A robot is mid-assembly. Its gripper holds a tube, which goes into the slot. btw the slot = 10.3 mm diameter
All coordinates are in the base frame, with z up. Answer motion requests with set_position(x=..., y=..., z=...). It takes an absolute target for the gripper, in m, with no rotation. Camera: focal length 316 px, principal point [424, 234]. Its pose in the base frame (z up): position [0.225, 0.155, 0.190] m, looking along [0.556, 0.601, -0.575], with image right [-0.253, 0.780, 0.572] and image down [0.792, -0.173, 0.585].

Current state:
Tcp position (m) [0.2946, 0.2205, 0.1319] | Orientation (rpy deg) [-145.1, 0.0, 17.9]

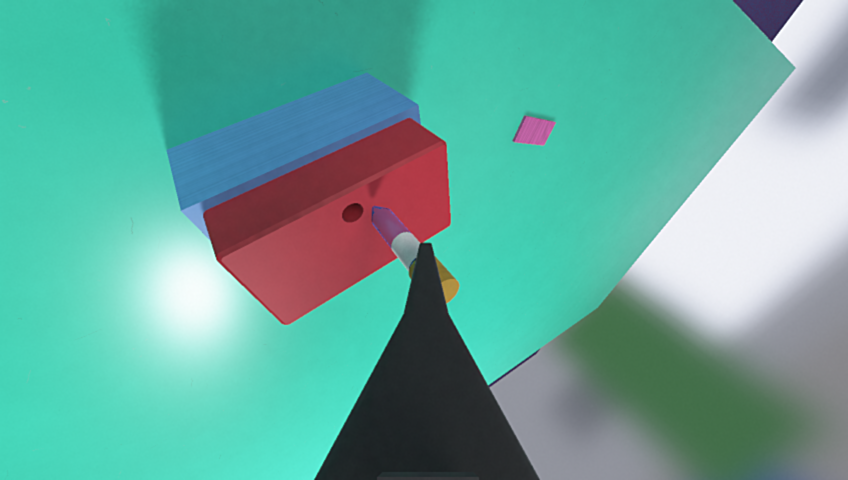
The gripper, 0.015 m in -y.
set_position(x=0.2946, y=0.2055, z=0.1319)
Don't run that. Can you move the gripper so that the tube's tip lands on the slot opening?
set_position(x=0.2982, y=0.2123, z=0.1284)
